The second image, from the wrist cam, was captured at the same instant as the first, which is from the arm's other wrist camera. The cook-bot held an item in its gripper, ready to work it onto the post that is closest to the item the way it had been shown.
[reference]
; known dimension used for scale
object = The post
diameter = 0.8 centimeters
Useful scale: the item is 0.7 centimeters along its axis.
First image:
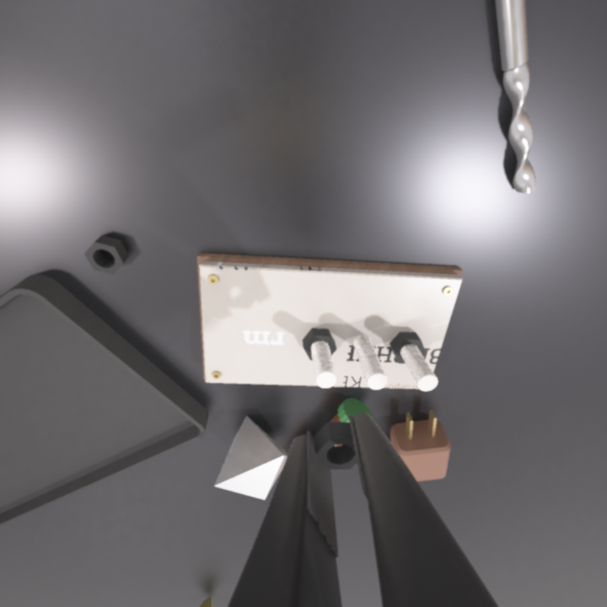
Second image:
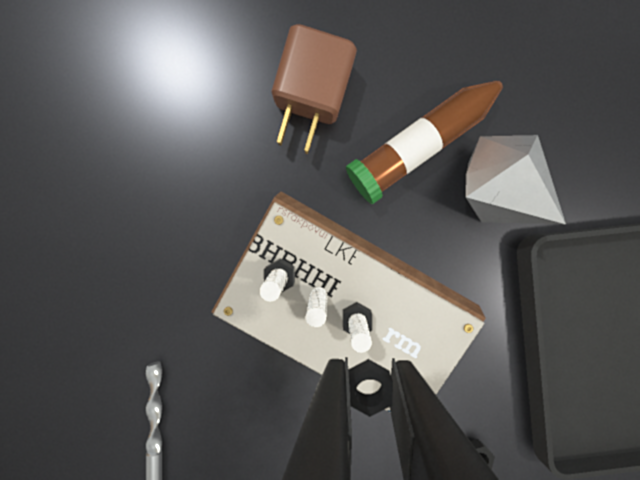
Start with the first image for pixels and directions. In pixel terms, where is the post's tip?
(326,380)

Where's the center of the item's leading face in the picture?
(337,436)

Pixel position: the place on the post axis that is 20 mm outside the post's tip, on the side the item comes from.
(333,419)

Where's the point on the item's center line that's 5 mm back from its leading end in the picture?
(339,449)

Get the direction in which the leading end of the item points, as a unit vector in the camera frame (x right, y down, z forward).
[-0.04, -0.46, 0.89]

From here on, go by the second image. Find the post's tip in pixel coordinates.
(361,343)

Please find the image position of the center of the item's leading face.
(367,380)

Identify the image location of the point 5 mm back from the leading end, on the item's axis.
(369,389)

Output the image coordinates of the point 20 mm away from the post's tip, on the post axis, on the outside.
(365,369)

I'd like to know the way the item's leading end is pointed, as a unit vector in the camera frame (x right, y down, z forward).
[0.04, -0.14, 0.99]

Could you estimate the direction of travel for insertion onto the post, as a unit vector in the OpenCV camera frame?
[0.04, -0.15, 0.99]

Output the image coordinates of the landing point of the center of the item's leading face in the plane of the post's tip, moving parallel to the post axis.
(361,343)

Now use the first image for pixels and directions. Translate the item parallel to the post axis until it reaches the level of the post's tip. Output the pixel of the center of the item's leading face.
(326,380)

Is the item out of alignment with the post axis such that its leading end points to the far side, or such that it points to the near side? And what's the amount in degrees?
0°

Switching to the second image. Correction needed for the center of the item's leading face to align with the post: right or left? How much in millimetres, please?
0.0 mm

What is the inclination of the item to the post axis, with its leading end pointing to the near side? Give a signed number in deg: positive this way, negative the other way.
0
